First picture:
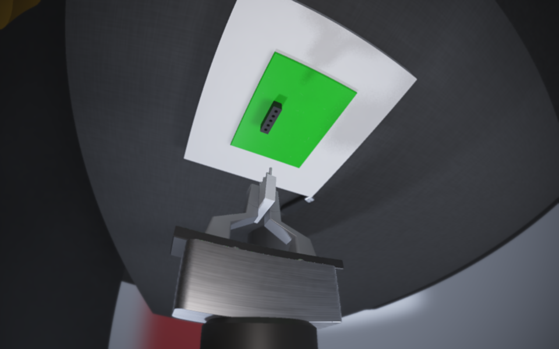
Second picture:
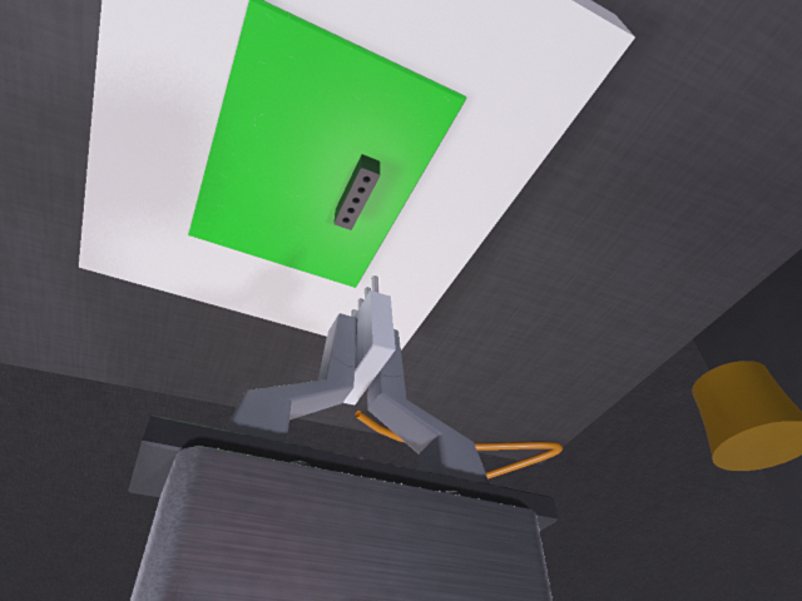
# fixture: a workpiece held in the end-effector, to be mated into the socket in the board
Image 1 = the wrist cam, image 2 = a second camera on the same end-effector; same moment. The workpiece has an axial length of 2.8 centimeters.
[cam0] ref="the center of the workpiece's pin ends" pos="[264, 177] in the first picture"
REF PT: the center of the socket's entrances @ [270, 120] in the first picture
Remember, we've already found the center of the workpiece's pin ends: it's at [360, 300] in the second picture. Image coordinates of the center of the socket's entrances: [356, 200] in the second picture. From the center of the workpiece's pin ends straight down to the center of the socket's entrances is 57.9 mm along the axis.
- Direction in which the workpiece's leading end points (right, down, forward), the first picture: [0.04, -0.73, 0.68]
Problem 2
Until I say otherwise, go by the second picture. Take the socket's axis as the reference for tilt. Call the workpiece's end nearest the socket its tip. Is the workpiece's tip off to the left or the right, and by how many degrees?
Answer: The left, 3°
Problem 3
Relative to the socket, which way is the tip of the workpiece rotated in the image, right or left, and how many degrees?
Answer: Left, 3 degrees
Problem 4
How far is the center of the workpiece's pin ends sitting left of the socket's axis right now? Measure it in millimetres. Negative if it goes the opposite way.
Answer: -3
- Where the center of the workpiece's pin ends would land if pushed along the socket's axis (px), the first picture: [266, 126]
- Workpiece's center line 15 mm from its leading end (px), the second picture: [362, 340]
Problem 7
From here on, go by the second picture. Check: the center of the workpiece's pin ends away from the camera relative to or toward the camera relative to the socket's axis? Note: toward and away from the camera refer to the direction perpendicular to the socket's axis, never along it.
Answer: Toward
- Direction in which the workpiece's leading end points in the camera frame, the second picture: [-0.07, -0.73, 0.68]
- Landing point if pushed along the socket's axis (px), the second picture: [364, 188]
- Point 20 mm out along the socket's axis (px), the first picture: [270, 135]
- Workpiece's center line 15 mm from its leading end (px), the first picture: [262, 195]
